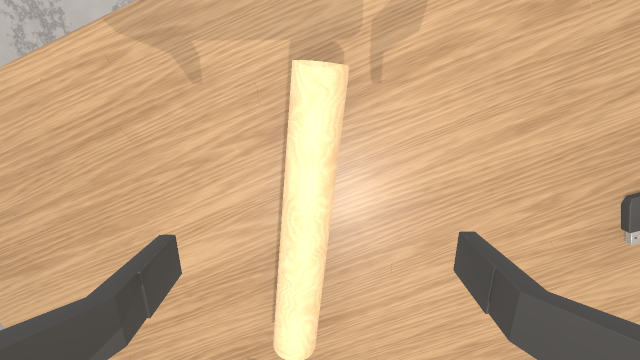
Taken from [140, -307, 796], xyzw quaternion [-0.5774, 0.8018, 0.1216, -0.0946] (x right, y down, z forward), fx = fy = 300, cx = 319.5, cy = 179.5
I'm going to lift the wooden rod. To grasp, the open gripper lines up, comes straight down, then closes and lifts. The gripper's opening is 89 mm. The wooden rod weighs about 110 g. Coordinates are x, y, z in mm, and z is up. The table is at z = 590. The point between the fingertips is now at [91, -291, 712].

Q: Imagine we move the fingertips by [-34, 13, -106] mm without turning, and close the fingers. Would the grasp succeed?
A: Yes

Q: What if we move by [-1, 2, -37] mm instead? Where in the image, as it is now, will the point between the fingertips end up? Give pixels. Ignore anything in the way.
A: [313, 212]

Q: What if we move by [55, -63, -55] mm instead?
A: [417, 32]
